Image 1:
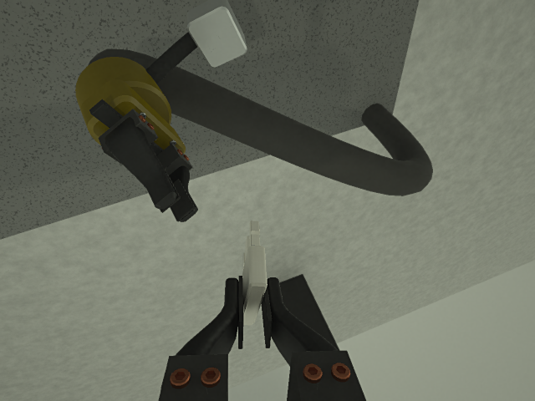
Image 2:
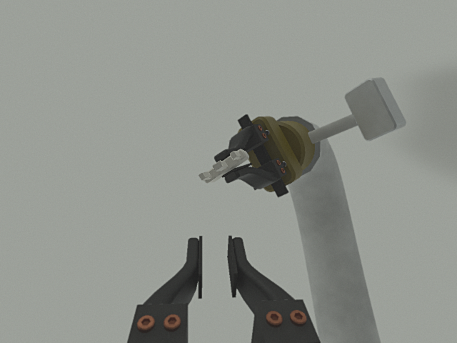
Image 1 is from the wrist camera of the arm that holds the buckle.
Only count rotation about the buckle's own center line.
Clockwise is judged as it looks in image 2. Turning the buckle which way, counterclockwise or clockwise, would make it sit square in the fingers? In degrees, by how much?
Clockwise, 6°
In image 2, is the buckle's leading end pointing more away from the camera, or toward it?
Toward
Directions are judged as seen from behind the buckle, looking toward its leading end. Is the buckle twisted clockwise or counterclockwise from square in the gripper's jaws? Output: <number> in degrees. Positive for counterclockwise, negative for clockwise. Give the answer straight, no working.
-6
